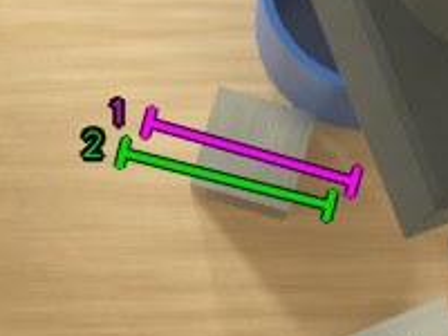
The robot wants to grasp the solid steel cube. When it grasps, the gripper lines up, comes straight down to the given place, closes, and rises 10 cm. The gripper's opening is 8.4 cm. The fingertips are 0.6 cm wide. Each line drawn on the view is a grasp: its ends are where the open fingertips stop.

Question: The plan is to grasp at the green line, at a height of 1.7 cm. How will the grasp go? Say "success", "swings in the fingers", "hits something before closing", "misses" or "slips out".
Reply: success
